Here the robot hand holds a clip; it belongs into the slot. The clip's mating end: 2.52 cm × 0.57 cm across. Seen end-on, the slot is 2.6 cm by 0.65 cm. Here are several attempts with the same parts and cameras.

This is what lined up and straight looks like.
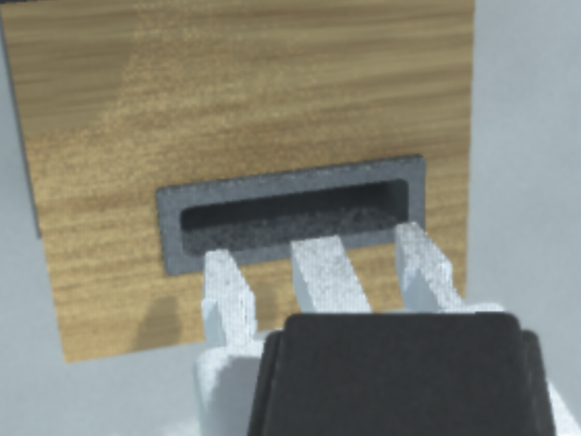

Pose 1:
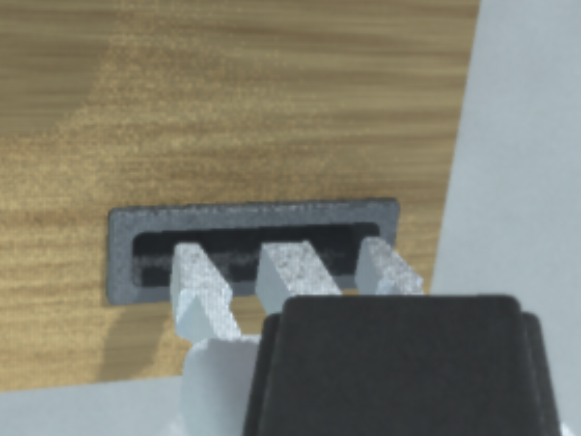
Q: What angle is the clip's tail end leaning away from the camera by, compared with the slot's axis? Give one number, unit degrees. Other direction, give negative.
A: 1.5
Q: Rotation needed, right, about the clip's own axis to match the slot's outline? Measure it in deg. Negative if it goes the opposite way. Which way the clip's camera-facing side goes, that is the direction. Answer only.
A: -3.0
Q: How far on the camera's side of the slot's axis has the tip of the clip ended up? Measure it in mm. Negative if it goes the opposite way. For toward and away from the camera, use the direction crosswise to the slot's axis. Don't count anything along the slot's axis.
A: -1.7
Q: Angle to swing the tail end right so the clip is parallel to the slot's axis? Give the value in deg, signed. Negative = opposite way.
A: -3.2
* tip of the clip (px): (280,264)
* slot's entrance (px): (259,254)
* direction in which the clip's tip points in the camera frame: [-0.40, -0.45, 0.80]

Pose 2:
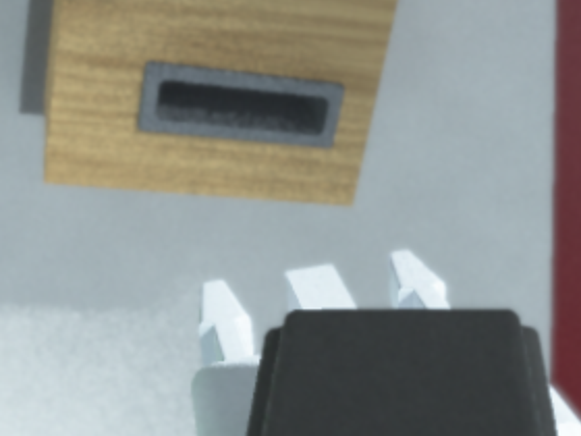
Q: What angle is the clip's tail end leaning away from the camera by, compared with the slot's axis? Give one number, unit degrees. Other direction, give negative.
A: -4.1
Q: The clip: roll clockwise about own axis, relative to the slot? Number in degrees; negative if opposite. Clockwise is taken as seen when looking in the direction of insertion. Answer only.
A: -13.4
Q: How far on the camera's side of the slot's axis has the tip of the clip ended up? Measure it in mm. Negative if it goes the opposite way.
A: 1.9
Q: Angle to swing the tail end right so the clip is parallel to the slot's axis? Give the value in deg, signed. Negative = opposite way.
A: -2.3
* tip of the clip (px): (309,289)
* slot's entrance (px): (244,108)
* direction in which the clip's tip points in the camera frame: [-0.31, -0.35, 0.88]

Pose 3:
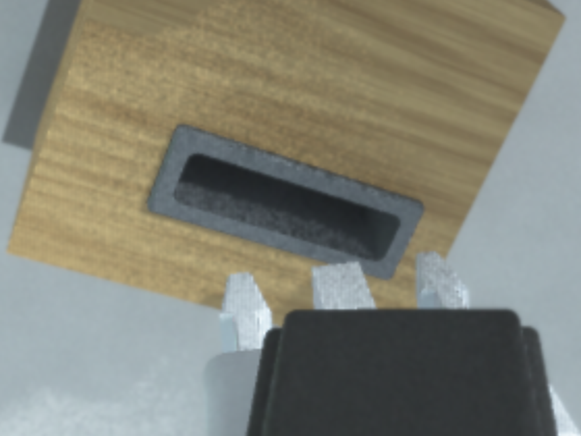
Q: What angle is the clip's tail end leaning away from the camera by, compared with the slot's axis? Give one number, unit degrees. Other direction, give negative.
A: -4.0
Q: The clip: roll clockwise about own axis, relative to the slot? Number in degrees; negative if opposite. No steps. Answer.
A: -25.0
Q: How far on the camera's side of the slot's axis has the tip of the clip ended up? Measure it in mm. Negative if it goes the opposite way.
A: -4.8
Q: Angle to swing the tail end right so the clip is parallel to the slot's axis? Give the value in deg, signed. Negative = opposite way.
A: -1.2
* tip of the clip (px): (335,286)
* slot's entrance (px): (290,209)
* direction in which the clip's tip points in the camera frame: [-0.22, -0.36, 0.91]

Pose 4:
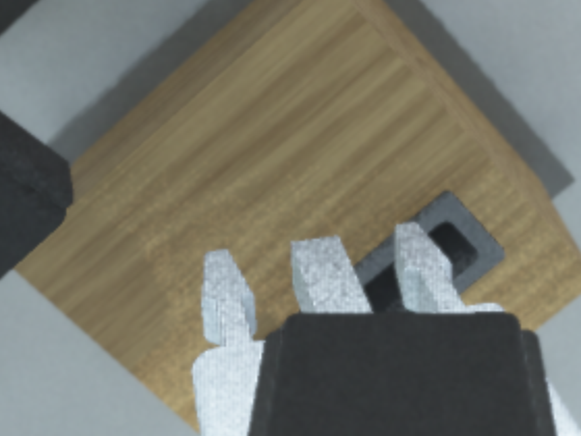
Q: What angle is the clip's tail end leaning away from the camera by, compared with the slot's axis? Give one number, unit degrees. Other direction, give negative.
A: 8.8
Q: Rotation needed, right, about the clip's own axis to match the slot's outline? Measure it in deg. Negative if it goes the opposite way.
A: -39.2
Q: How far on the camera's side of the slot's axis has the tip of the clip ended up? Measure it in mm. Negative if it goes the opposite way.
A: 9.9
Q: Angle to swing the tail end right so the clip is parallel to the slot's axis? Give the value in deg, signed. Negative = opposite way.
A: -11.2
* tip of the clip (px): (314,259)
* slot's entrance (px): (379,307)
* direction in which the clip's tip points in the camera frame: [-0.28, -0.45, 0.85]

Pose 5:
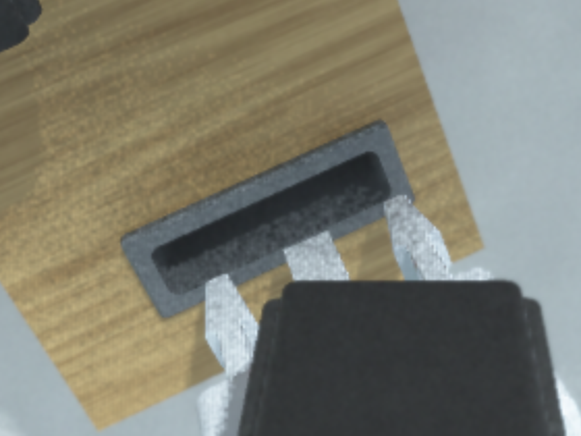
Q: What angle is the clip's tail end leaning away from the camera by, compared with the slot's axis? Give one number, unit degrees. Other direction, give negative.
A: 1.1
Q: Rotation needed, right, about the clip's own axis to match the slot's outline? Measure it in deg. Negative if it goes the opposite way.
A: 0.5
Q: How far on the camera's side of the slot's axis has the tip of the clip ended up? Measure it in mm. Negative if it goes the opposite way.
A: -3.9
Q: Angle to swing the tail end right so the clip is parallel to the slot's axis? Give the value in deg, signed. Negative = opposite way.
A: 2.1
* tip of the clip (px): (314,258)
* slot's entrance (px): (274,223)
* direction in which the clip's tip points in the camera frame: [-0.28, -0.45, 0.85]

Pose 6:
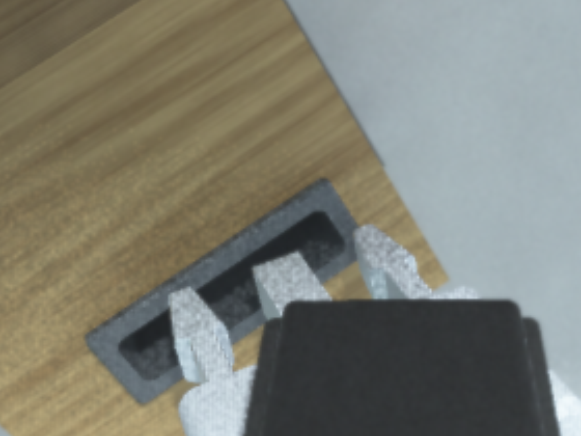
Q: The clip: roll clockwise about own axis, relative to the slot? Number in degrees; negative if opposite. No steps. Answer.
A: 18.6
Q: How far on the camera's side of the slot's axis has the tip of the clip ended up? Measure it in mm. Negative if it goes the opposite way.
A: 0.9
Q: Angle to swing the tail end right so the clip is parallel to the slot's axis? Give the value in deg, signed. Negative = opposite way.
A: -2.1
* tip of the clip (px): (279,280)
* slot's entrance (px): (234,295)
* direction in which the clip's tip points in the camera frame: [-0.41, -0.38, 0.83]

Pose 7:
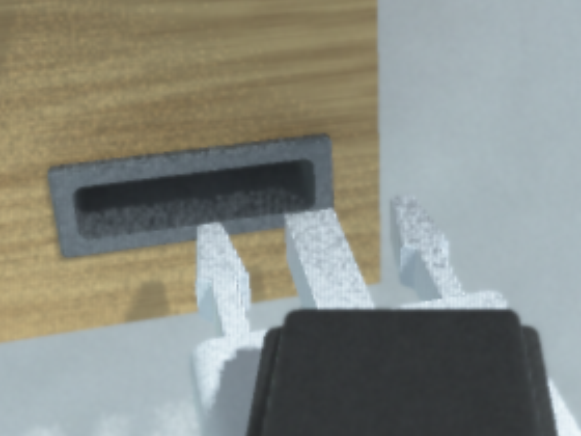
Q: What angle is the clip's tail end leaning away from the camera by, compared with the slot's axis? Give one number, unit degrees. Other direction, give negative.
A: 6.5
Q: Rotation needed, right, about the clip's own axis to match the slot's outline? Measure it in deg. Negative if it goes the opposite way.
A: 0.0
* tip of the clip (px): (308,231)
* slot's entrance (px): (198,198)
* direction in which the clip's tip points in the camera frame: [-0.30, -0.54, 0.78]
